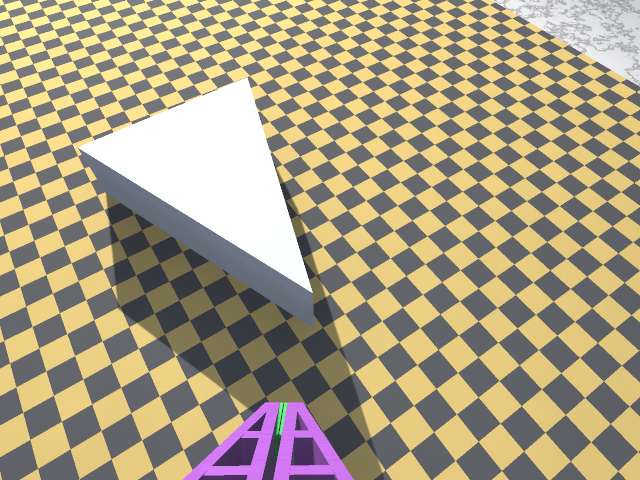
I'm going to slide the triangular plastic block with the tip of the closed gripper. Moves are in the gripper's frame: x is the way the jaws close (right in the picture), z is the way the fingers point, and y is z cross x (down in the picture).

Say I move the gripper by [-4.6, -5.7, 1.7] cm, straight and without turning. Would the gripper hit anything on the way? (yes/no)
no
